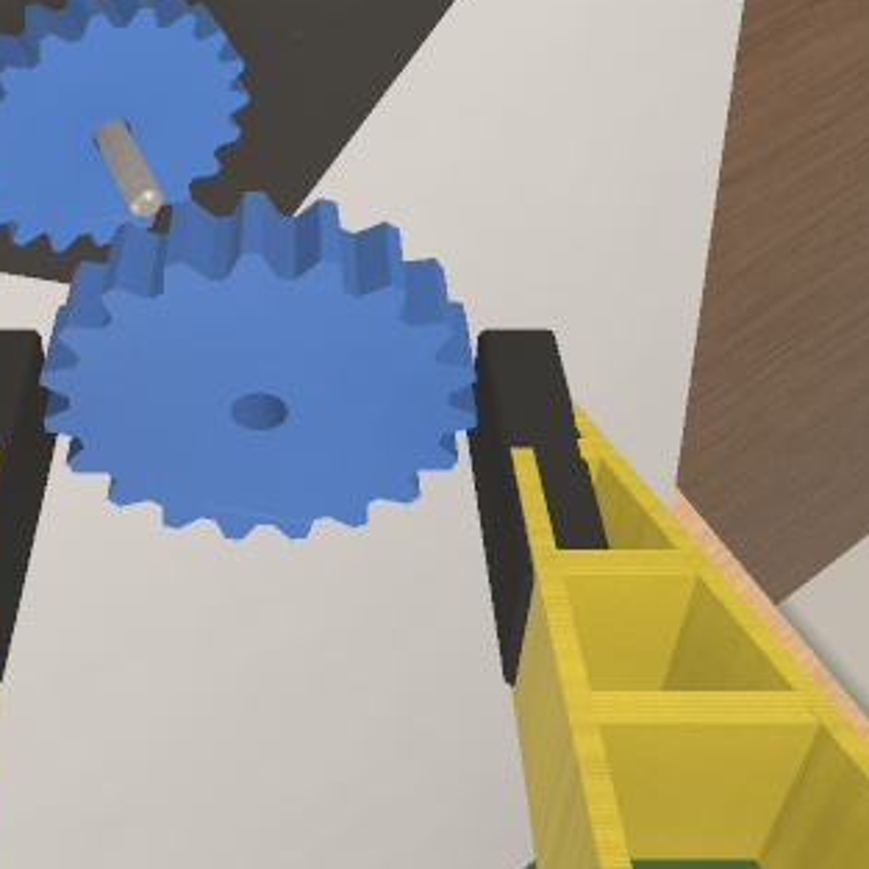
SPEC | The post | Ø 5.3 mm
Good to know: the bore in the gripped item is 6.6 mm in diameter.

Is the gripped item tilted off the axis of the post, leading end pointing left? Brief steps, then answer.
Leading end at (262, 345)
10 mm back along its center line: (259, 420)
If it were straight, that would be at (299, 413)
The difference has a component of 39.0 px left
At about 9.13 px/mm, that's 39.0 / 9.13 = 4.3 mm
Its back end leans asin(4.3 / 10) = 25° that way, so its leading end points right
So: no
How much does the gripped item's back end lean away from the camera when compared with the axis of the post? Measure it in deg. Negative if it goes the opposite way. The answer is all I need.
-11
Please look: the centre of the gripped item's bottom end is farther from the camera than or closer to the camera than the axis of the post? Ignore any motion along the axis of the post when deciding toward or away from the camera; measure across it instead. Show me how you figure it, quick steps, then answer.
Leading end at (262, 345), post at (149, 207)
Gap along the axis ≈ 36.9 mm
Pushed straight on, it lands at (155, 150)
Its miss has a component of 46.6 px closer to the camera
Scale that way ≈ 4.53 px/mm
Offset = 46.6 / 4.53 = 10.3 mm
So: closer
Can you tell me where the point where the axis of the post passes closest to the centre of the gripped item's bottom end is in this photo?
(250, 406)
